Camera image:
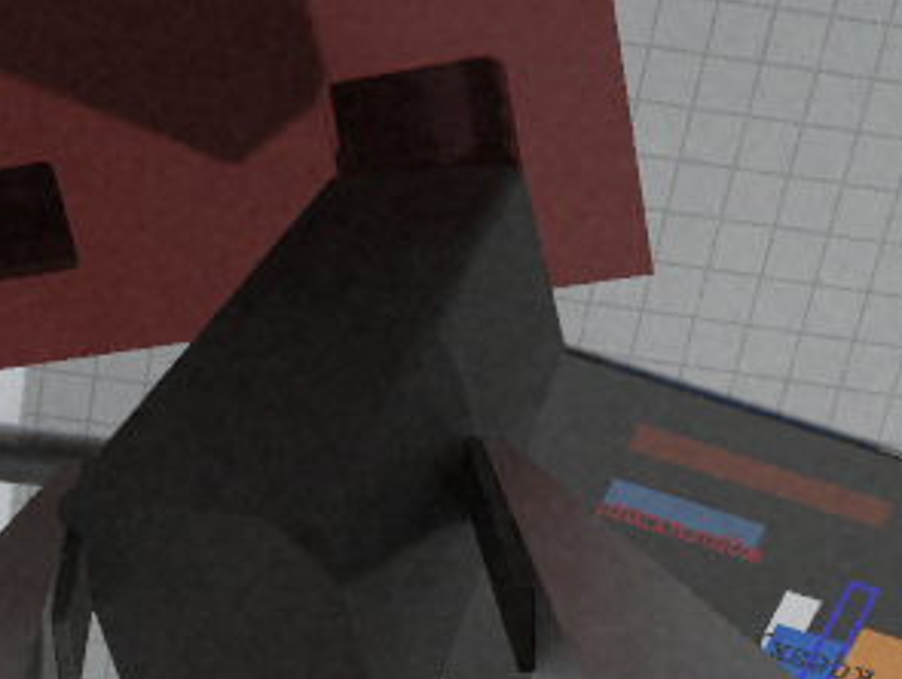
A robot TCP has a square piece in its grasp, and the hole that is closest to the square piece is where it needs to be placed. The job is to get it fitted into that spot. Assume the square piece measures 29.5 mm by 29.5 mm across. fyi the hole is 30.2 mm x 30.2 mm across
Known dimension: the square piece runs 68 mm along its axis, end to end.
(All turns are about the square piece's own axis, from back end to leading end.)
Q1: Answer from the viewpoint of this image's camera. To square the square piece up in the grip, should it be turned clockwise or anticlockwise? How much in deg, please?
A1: Clockwise, 13 degrees
